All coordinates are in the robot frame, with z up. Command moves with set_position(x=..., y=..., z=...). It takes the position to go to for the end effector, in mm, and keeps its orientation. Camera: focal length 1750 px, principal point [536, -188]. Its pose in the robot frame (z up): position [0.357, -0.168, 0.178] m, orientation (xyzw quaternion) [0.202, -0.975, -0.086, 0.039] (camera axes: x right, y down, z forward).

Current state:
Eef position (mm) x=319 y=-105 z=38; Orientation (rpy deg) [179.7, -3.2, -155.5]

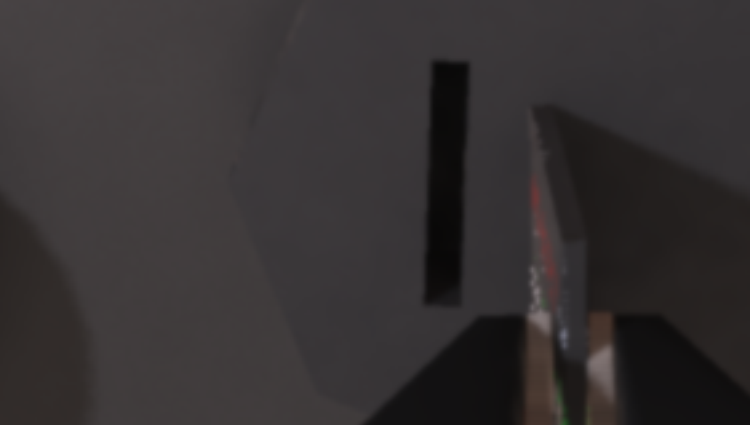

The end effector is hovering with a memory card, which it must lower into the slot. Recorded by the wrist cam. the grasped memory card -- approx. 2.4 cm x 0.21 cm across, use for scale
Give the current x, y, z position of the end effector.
x=319 y=-105 z=38
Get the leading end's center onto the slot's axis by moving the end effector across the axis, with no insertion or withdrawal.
set_position(x=329, y=-105, z=38)
